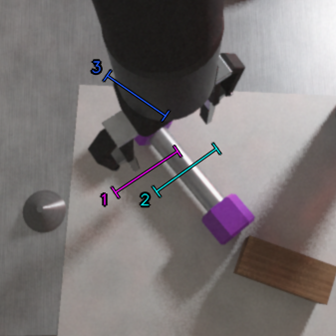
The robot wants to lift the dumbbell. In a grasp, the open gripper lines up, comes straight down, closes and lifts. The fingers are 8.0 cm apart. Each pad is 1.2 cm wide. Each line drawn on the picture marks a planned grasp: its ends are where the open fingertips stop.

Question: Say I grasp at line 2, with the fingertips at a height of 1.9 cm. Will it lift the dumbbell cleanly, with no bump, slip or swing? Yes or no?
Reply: Yes
